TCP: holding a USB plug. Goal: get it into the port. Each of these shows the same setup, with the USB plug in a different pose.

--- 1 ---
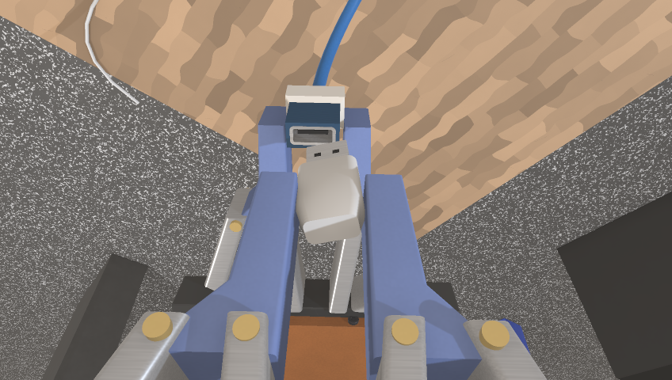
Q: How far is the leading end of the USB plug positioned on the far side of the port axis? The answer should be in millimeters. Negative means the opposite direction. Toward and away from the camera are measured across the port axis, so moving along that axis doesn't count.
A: -1
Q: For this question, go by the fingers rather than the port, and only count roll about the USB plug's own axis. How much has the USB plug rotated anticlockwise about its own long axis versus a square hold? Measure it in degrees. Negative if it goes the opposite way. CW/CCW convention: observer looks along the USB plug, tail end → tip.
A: 12

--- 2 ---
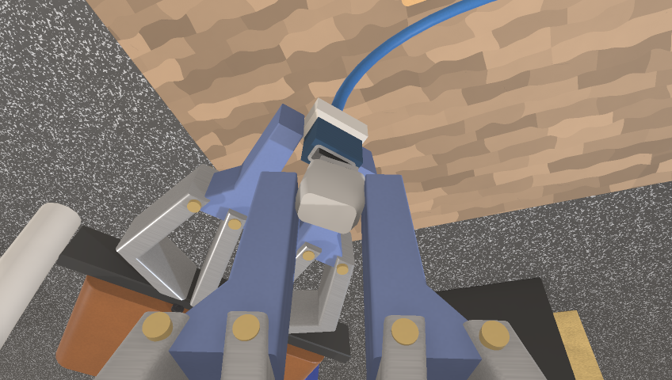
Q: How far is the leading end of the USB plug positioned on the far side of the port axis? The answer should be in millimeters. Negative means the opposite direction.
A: 1
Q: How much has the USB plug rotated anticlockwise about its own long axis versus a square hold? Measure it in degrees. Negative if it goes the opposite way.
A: -16
